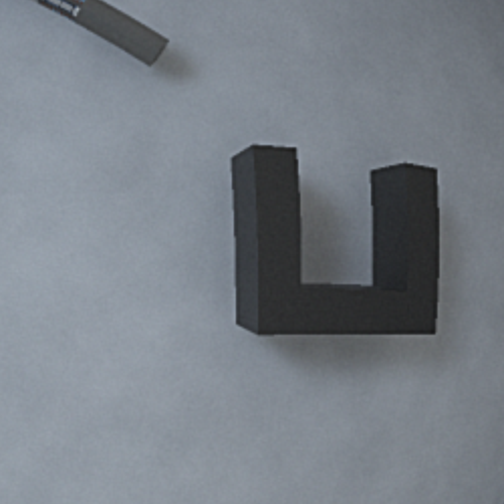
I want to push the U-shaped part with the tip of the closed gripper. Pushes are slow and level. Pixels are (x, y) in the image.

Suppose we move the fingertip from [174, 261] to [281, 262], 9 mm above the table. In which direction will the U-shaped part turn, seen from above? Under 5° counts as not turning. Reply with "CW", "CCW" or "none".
none

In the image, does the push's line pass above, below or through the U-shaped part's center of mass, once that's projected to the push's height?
Through it
